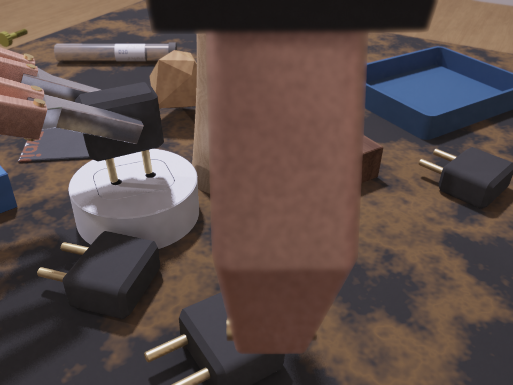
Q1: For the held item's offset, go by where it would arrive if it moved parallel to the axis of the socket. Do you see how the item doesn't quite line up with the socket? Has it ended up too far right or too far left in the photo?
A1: It's ended up too far left.

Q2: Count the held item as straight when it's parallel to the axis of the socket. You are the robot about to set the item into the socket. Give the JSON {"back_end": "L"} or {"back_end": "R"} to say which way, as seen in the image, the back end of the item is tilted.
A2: {"back_end": "L"}

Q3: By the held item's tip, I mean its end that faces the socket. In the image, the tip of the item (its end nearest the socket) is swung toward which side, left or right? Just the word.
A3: right

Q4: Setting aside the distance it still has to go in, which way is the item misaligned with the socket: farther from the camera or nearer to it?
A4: Nearer
